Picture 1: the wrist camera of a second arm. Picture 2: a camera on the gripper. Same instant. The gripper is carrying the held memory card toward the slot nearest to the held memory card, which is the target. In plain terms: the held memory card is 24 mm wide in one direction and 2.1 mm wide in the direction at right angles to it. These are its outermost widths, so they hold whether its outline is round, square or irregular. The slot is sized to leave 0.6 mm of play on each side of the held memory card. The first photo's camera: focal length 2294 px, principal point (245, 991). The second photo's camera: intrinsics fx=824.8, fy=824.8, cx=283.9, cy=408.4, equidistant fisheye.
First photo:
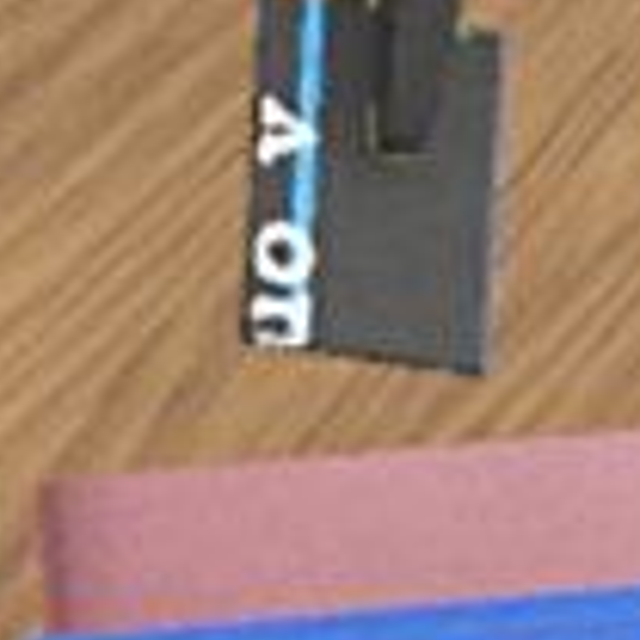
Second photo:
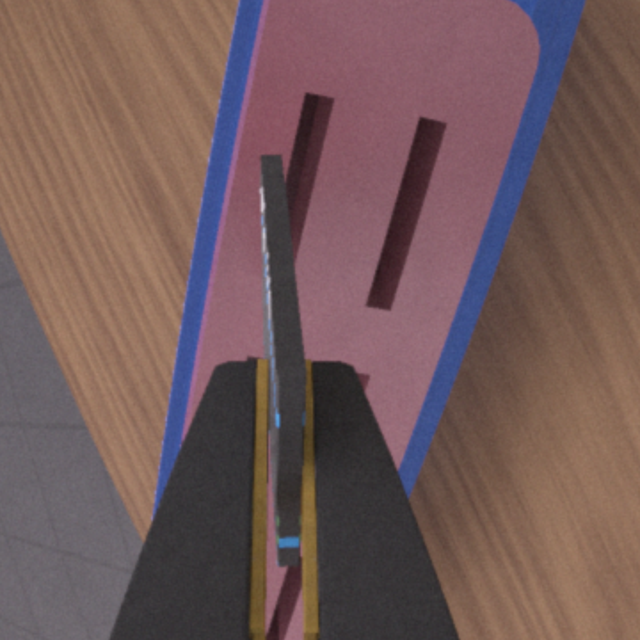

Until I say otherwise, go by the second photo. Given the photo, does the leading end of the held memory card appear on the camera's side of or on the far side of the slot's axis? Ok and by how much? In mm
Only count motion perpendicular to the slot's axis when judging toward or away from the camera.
Far side, 2.3 mm

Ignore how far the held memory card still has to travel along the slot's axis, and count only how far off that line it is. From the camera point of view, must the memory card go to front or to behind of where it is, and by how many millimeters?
To front, 2.3 mm

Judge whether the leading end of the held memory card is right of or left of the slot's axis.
Left

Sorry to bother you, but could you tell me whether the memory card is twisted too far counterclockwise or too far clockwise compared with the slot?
Counterclockwise

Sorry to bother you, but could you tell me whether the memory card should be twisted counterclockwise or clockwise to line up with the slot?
Clockwise

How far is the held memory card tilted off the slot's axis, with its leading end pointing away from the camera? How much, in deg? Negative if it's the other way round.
-10

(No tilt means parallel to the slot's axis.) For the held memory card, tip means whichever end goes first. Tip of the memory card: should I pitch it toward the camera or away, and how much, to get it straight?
Away, 10°
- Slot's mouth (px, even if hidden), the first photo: (337, 467)
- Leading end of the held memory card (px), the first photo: (365, 358)
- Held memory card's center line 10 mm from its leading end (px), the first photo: (371, 250)
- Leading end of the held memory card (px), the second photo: (271, 251)
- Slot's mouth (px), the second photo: (296, 197)
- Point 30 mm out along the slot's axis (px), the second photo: (314, 327)
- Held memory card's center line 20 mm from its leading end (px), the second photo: (281, 380)
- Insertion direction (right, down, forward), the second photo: [-0.04, -0.59, 0.81]
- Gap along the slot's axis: 9.3 mm
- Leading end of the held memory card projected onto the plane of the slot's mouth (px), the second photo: (269, 218)
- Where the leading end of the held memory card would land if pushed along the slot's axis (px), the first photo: (375, 460)
